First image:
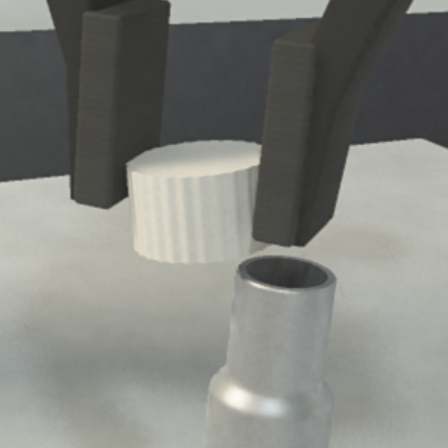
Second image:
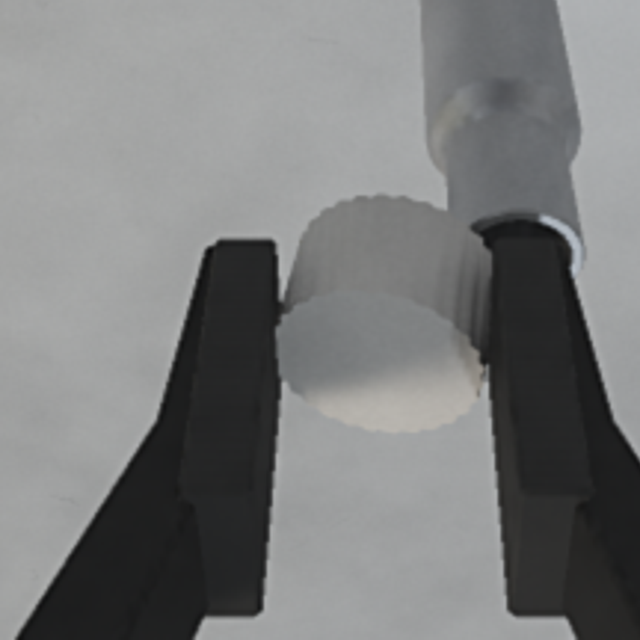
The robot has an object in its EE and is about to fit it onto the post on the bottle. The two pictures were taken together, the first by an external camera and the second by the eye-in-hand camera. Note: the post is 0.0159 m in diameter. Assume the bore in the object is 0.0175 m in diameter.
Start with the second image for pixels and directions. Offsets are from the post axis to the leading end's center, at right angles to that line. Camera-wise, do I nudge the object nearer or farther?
farther
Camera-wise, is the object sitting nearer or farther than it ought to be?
nearer
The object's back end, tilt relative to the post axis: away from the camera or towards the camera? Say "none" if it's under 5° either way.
none
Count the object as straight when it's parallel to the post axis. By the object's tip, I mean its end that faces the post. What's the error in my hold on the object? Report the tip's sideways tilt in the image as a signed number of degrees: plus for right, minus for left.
9.6°
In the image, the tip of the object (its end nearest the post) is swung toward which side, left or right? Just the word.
right
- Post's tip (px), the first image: (286,272)
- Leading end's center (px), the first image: (205,240)
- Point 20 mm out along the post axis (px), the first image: (301,150)
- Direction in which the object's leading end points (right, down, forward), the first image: [0.10, 0.94, 0.34]
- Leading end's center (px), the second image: (396,266)
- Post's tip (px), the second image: (518,259)
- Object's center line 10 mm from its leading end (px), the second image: (382,336)
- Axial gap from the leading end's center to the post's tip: 2 mm
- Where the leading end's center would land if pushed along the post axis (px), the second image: (396,253)
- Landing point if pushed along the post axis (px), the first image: (204,252)
